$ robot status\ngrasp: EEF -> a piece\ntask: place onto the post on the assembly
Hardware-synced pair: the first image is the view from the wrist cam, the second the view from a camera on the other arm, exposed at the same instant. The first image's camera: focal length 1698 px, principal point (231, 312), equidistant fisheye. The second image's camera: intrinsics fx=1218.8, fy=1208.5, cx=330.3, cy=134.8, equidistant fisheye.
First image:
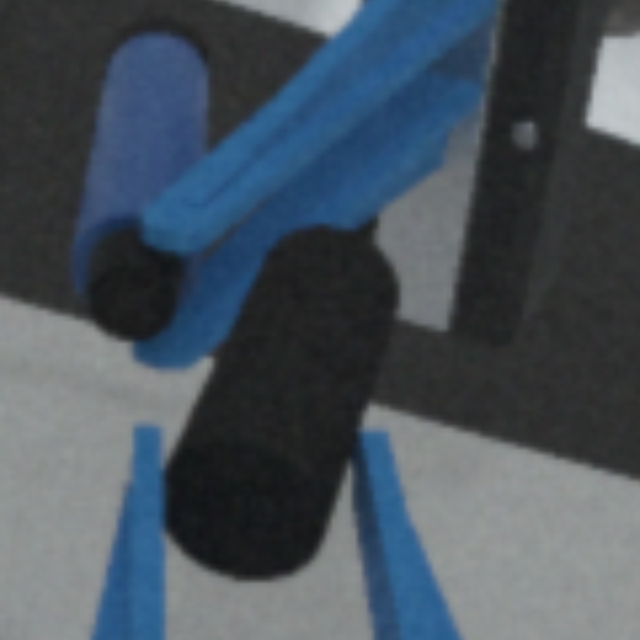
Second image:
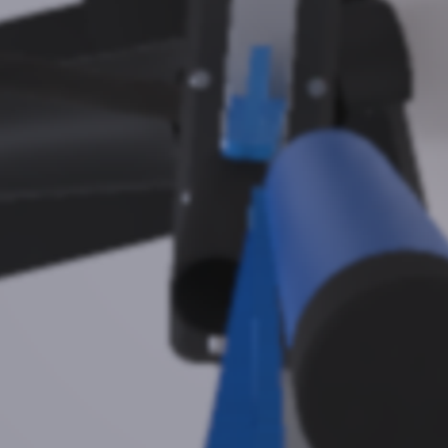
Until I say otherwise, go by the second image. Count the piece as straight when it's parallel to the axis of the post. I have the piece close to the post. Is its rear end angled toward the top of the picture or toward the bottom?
Top
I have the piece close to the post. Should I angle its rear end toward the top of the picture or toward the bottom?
Bottom
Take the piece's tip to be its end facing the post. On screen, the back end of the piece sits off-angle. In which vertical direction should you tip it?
Down
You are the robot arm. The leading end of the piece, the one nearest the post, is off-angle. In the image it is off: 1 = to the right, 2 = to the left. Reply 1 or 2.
2
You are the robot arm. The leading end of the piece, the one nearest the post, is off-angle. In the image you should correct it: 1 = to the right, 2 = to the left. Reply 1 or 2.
1
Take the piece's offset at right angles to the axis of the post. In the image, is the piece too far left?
Yes
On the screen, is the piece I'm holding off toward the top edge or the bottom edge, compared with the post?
bottom
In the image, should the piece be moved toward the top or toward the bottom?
Top
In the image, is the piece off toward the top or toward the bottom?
Bottom
